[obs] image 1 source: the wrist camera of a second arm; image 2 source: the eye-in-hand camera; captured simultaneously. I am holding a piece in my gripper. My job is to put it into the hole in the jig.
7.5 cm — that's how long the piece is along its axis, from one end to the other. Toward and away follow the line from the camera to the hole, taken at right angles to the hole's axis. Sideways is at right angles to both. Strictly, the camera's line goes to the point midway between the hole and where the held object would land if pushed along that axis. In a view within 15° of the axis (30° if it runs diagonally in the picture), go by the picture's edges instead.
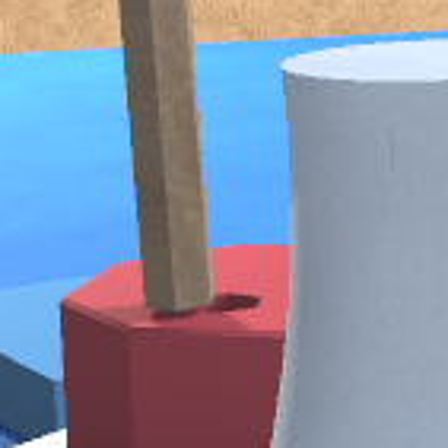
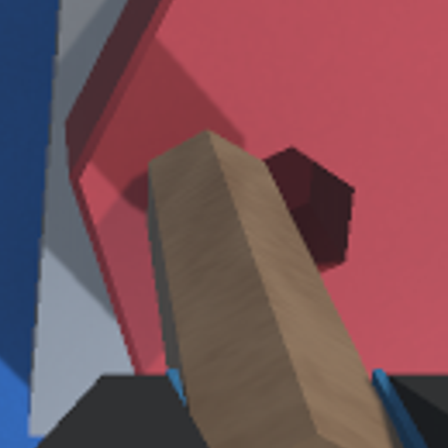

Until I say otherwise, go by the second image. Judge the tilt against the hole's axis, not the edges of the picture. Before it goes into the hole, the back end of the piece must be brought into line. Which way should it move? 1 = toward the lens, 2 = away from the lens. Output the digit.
2

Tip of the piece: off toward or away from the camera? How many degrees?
Away, 2°

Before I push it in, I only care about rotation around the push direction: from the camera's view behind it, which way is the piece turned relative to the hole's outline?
Counterclockwise

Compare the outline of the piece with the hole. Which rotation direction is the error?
Counterclockwise

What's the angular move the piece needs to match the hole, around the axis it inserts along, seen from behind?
4 degrees clockwise

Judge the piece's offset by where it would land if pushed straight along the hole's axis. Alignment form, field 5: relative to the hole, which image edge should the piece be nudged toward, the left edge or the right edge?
Right edge

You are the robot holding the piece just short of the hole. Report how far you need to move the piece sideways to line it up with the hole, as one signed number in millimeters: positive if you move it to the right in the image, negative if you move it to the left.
+5 mm

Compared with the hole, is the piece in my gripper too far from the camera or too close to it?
It's too close to the camera.

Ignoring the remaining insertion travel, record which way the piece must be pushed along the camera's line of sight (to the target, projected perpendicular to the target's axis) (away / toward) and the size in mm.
Away, 5 mm

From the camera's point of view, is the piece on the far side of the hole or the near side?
The near side
